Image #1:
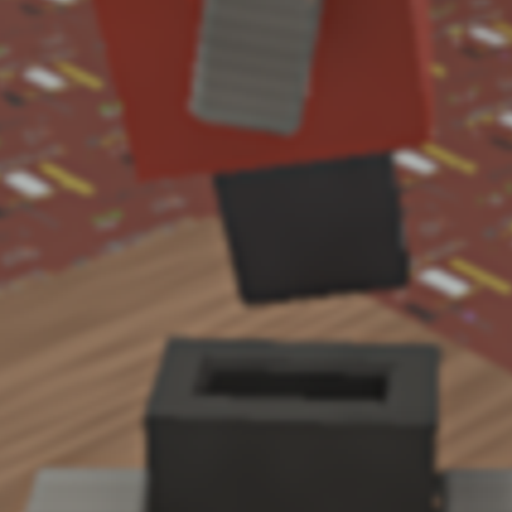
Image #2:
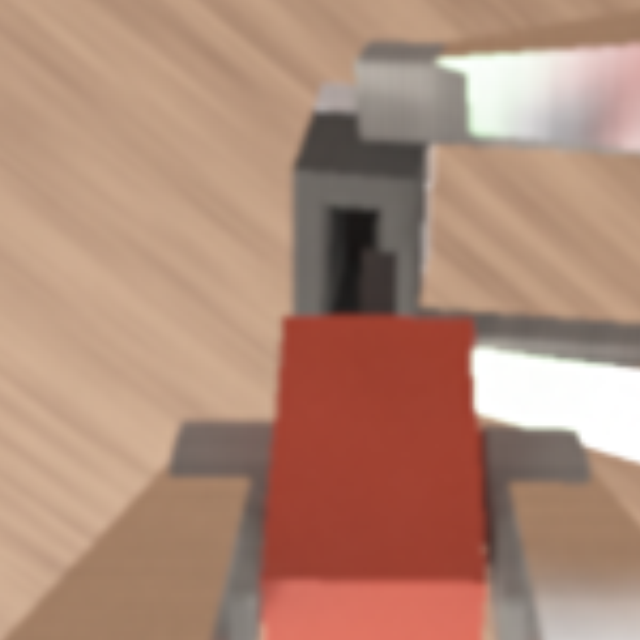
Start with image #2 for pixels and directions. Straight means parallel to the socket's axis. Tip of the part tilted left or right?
Left

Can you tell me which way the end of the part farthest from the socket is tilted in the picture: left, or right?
Right

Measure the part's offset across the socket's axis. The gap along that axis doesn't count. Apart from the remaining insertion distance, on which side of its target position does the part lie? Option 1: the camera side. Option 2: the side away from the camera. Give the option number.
1

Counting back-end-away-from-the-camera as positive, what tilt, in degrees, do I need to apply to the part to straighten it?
-8 degrees

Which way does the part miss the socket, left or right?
right
